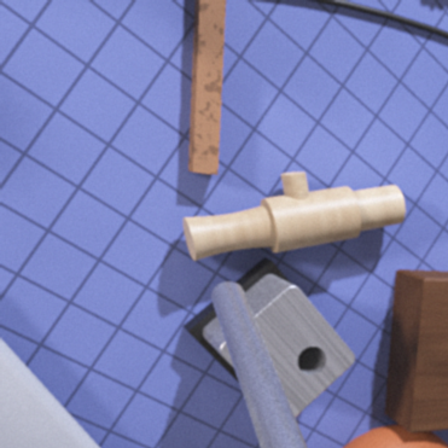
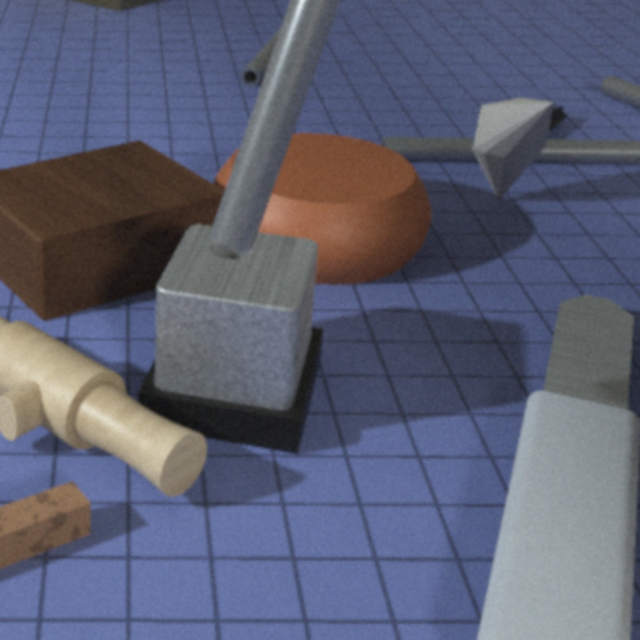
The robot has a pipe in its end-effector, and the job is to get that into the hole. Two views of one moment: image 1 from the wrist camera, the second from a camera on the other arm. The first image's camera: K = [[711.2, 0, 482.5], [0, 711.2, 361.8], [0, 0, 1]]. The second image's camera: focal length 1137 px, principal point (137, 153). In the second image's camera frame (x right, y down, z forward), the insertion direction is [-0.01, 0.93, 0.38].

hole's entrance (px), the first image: (312, 360)
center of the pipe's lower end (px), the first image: (227, 295)
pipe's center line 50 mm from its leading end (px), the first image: (269, 408)
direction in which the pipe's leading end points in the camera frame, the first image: [-0.43, -0.53, 0.73]
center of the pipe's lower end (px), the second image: (231, 241)
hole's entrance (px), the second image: (230, 249)
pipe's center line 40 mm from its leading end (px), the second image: (304, 32)
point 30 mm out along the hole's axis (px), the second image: (236, 121)
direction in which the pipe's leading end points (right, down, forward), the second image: [-0.30, 0.92, 0.25]
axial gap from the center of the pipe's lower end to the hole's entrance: 21.2 mm
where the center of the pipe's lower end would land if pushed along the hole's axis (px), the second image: (226, 342)
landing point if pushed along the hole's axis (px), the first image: (209, 282)

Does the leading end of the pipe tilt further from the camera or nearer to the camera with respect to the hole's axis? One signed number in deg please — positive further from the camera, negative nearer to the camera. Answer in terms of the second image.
-9

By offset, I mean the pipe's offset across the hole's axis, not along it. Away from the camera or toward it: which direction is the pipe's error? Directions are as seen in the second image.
Toward the camera.

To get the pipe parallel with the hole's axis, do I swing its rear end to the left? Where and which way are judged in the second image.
yes
